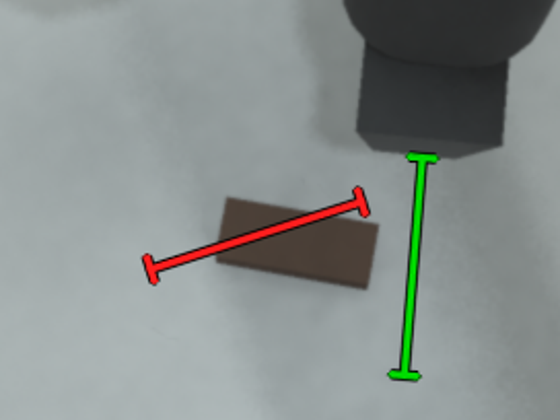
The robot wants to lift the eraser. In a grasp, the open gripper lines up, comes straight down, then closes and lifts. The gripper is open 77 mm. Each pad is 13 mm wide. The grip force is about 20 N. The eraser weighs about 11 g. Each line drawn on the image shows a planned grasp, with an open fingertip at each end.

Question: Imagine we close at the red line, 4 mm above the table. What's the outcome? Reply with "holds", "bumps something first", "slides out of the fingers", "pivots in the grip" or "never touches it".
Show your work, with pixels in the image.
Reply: Open fingertips: (150, 269) and (361, 201)
Way in: clear.
The fingers overlap it by 8 mm from their tips.
Width at the pads: 41 mm
Once gripped, the pads press on it about 10° from head-on.
Weight: about 11 g
Center of mass: (297, 243), 10 mm horizontally from the middle of where it's gripped
The pads can hold that.
Answer: holds
